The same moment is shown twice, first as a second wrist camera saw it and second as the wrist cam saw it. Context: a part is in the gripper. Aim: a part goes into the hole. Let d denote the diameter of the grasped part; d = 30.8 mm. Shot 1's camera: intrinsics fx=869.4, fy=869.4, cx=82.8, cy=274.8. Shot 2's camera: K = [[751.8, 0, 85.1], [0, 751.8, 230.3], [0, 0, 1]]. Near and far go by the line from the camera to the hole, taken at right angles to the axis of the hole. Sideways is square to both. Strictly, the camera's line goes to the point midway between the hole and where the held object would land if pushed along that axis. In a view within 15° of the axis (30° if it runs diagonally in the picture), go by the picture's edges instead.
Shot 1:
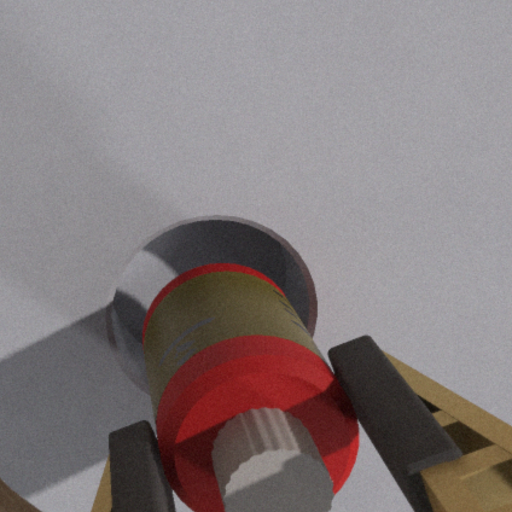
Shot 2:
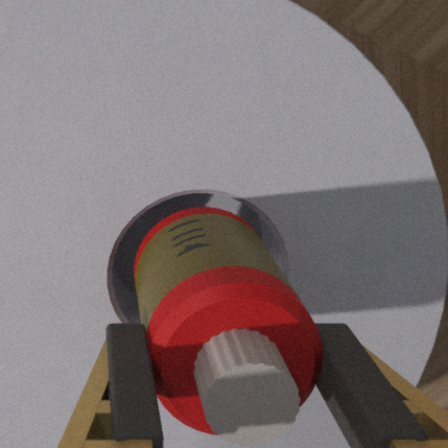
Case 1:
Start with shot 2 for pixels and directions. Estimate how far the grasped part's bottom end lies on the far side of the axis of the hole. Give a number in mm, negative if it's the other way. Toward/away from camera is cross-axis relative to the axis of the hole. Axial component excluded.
-3
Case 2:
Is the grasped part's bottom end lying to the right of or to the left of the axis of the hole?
Right
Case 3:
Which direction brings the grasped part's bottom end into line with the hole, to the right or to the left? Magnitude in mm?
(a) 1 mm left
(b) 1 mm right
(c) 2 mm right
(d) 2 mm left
a
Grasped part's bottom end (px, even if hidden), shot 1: [217, 331]
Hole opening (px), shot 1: [211, 317]
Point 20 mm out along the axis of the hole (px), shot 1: [226, 358]
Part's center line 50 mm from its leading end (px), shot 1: [265, 462]
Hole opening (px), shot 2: [197, 276]
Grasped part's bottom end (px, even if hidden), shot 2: [199, 266]
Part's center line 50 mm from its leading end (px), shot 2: [240, 376]
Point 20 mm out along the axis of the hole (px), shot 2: [211, 313]
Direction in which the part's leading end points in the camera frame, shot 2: [0.00, -0.33, 0.94]
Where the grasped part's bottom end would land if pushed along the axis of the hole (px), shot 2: [198, 265]
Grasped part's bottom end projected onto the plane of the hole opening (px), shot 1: [216, 329]
